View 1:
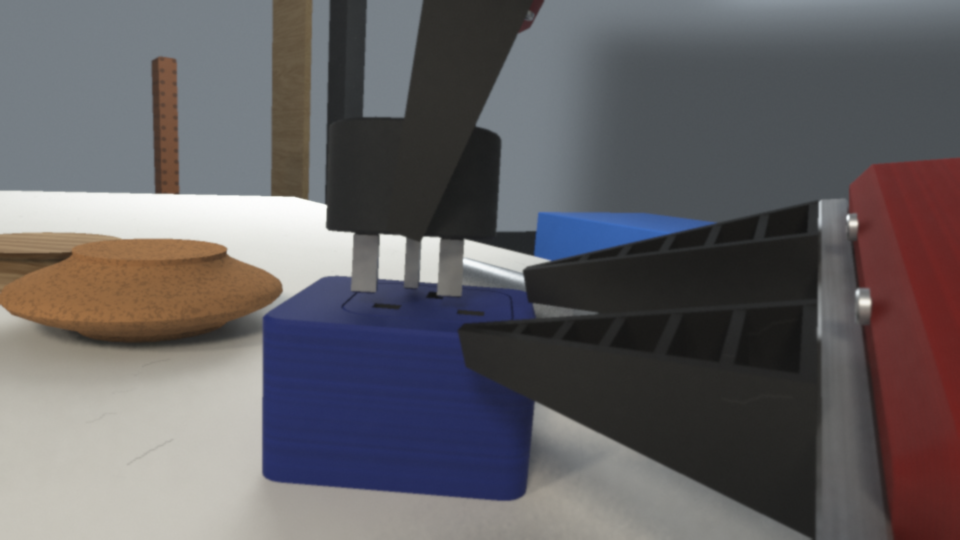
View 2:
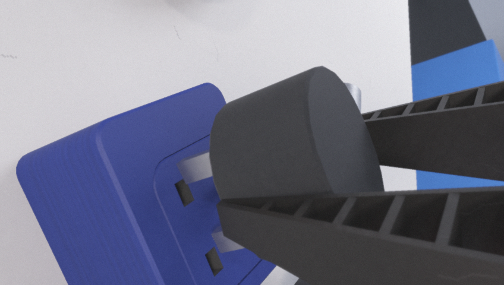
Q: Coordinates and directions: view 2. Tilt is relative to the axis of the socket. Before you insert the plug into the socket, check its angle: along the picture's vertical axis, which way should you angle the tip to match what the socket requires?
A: Up

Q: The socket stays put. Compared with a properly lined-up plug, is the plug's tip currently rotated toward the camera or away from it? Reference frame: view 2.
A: The tip is rotated 6° toward the camera.

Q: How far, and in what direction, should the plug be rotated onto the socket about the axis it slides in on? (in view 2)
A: 4 degrees clockwise

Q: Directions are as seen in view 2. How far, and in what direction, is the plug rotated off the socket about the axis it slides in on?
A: 4 degrees counterclockwise

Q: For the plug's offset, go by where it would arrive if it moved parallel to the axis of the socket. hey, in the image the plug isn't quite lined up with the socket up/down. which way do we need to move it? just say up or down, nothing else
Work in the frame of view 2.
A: down

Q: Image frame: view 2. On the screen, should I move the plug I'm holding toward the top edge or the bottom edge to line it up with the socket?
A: bottom

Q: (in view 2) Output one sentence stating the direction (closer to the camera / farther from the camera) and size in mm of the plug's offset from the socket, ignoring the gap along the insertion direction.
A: The plug is 1.8 mm closer to the camera.
